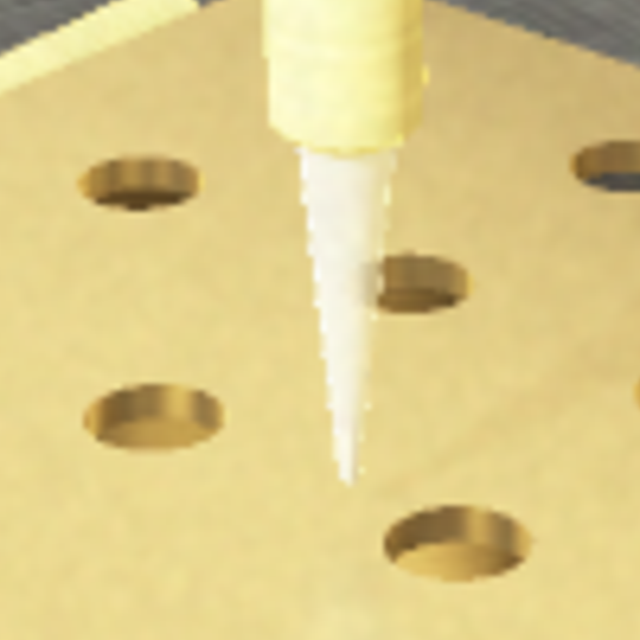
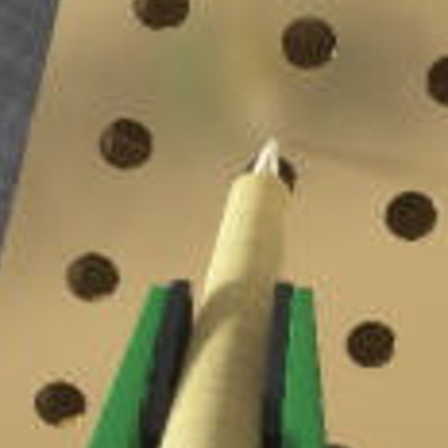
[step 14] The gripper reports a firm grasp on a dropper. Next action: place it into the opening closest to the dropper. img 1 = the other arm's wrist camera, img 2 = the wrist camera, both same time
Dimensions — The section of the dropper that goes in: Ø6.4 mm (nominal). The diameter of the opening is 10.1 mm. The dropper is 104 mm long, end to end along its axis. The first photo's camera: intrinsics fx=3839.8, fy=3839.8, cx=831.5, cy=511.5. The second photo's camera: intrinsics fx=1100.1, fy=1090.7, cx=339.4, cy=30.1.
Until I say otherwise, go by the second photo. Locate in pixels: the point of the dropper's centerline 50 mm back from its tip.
(248, 259)
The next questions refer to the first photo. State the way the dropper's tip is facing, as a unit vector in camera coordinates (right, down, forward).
[-0.06, 0.84, 0.53]
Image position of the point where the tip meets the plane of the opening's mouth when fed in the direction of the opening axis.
(350, 514)
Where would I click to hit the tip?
(349, 479)
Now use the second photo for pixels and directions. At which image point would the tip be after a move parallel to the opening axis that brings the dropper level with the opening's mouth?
(272, 139)
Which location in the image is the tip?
(272, 143)
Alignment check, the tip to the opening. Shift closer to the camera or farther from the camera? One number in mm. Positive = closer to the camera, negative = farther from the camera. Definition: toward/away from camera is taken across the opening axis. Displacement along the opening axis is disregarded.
-8.2
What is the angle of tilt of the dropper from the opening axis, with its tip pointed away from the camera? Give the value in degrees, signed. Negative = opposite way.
-2
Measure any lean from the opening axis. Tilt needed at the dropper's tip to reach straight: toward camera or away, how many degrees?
Away, 2°
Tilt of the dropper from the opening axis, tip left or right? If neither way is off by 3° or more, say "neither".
neither
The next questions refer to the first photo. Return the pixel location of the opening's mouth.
(457, 543)
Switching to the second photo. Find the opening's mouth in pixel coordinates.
(270, 180)
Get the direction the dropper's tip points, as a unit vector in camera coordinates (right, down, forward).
[0.00, -0.23, 0.97]
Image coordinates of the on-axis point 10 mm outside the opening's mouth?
(268, 199)
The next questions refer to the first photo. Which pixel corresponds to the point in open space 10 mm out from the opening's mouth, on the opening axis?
(457, 412)
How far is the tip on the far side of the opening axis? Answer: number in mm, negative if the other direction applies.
3.9
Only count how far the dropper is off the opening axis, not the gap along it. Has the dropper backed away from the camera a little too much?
Yes
